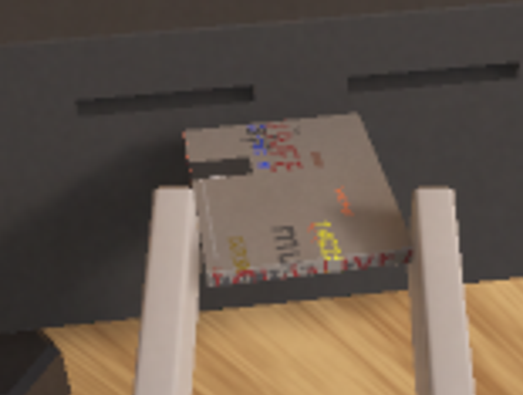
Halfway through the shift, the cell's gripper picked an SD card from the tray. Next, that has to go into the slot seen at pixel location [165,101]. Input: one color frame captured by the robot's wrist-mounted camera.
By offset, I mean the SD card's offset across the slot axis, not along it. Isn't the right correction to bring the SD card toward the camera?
Yes

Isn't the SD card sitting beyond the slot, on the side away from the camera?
Yes

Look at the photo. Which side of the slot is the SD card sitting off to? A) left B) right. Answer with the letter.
B

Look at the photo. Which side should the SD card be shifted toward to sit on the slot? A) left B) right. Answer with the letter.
A

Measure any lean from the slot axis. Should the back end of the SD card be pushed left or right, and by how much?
Left, 2°

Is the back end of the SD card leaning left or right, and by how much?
Right, 2°
